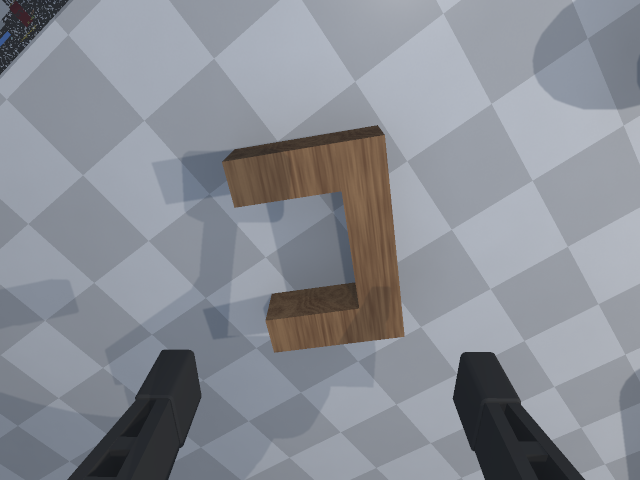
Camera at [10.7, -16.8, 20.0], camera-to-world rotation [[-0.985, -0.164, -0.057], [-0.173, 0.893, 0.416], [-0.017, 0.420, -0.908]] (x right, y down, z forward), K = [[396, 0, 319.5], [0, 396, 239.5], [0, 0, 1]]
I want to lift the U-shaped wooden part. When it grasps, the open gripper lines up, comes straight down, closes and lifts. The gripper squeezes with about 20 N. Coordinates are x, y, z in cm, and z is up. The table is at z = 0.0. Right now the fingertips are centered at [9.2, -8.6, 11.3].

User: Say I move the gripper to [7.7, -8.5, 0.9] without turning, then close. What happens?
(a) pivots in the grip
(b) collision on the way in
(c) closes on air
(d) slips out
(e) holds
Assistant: e

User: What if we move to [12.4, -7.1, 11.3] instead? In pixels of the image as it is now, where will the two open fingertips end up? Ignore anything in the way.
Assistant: [89, 398] and [335, 400]

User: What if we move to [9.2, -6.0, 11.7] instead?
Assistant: [190, 449] and [433, 452]

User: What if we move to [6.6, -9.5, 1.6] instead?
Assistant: [308, 229] and [456, 229]

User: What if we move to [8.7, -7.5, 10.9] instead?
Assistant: [215, 395] and [456, 398]

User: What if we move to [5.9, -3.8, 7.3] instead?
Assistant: [296, 403] and [467, 405]

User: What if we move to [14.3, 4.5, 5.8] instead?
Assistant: [124, 469] and [259, 471]

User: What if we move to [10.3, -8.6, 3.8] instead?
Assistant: [222, 252] and [384, 253]

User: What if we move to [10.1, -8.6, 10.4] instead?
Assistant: [178, 349] and [419, 351]
